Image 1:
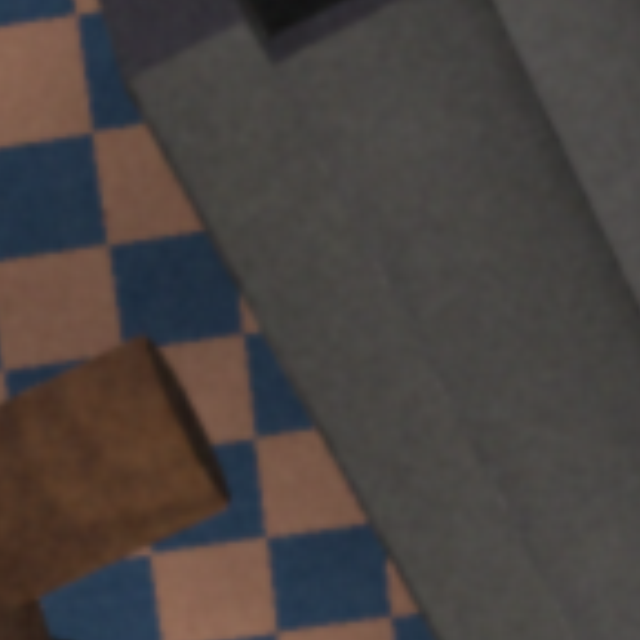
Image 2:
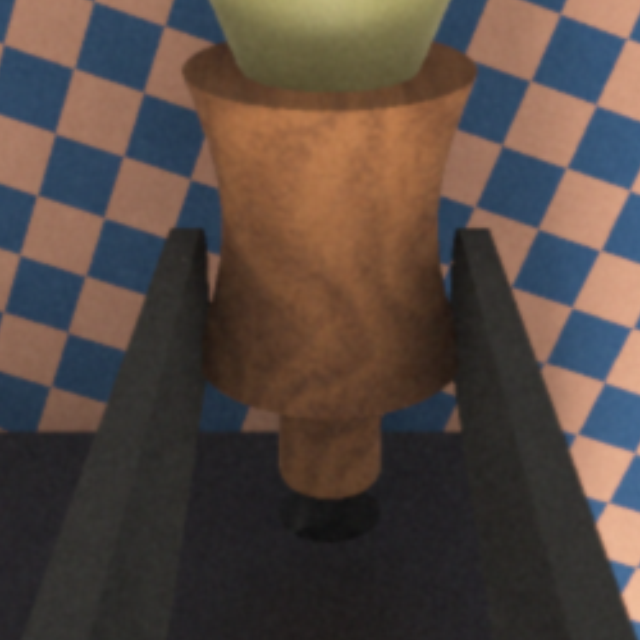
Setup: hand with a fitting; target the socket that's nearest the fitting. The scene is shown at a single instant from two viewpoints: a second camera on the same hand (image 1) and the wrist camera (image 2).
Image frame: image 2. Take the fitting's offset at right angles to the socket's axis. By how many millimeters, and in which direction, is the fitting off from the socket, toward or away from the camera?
4.0 mm toward the camera
